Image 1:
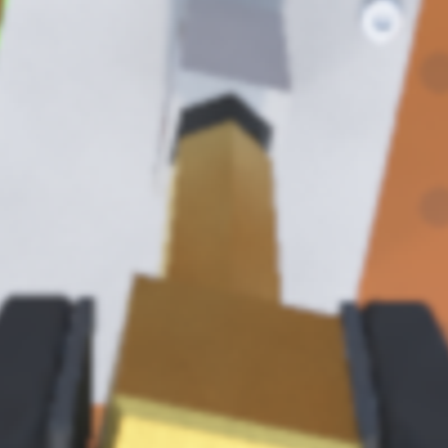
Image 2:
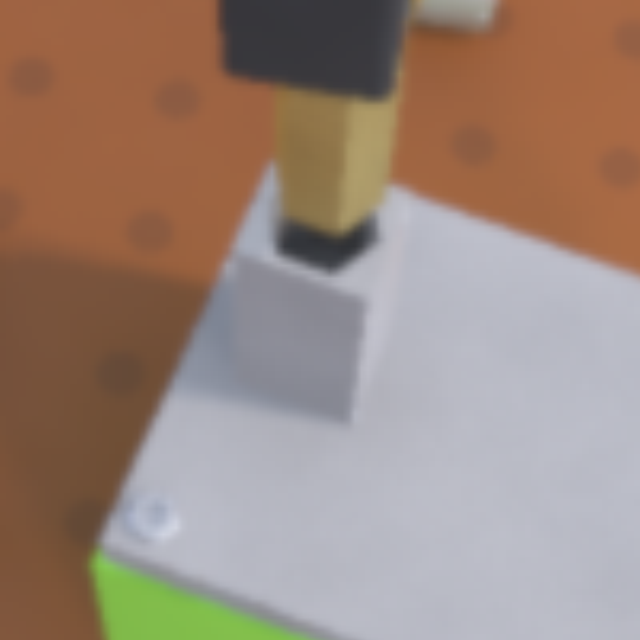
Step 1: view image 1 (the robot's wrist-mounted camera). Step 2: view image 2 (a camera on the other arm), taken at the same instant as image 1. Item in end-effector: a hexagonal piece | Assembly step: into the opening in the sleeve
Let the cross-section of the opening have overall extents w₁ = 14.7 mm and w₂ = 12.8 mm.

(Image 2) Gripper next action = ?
It's lined up and straight, so guide it straight in.
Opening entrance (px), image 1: [221, 145]
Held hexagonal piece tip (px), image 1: [220, 175]
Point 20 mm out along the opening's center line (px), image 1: [220, 201]
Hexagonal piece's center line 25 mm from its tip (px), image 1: [218, 255]
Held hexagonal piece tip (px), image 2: [329, 181]
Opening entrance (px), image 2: [323, 221]
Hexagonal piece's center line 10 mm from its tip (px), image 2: [332, 141]
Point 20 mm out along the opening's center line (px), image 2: [329, 143]
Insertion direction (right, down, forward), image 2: [-0.03, 0.42, 0.91]
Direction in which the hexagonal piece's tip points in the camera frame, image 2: [-0.03, 0.42, 0.91]
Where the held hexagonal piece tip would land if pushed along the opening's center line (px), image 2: [325, 222]
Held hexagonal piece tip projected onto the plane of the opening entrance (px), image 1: [221, 147]
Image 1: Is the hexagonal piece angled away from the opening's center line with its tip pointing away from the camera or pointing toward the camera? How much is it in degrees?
0°
